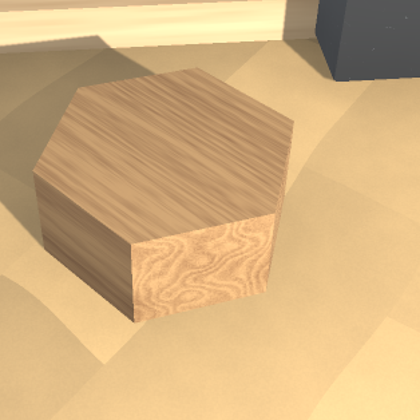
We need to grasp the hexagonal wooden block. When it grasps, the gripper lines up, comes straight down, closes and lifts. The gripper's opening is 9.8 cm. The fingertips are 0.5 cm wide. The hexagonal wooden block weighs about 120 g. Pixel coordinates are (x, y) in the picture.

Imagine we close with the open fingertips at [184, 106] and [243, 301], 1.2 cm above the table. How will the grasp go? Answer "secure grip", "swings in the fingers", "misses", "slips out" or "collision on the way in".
secure grip
